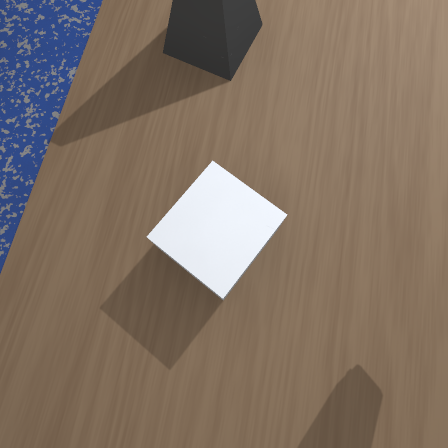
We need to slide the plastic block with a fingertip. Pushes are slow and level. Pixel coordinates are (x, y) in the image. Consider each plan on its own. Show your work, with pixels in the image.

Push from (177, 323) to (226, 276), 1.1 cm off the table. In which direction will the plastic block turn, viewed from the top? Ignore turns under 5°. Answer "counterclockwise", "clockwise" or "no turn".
Center of mass: (218, 232)
Looking along the push, its line passes 2.0 cm right of the center of mass.
Pushing on the right turns it counterclockwise.
Answer: counterclockwise

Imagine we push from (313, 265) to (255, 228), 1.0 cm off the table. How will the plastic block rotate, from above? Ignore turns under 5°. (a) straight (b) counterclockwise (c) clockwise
Center of mass: (218, 232)
Looking along the push, its line passes 1.4 cm right of the center of mass.
Pushing on the right turns it counterclockwise.
Answer: b

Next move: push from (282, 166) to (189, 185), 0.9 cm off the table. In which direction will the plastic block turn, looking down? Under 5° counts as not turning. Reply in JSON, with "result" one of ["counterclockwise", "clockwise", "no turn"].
Center of mass: (218, 232)
Looking along the push, its line passes 3.3 cm right of the center of mass.
Pushing on the right turns it counterclockwise.
Answer: {"result": "counterclockwise"}

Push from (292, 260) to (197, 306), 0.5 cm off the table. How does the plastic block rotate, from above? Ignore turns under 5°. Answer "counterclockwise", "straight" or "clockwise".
Center of mass: (218, 232)
Looking along the push, its line passes 3.0 cm left of the center of mass.
Pushing on the left turns it clockwise.
Answer: clockwise

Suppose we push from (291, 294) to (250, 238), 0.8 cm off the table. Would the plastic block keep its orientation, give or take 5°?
Center of mass: (218, 232)
Looking along the push, its line passes 1.3 cm right of the center of mass.
Pushing on the right turns it counterclockwise.
Answer: No.

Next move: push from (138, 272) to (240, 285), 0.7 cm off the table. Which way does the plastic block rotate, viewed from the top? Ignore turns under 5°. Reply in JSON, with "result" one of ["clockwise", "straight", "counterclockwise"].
Center of mass: (218, 232)
Looking along the push, its line passes 2.6 cm right of the center of mass.
Pushing on the right turns it counterclockwise.
Answer: {"result": "counterclockwise"}
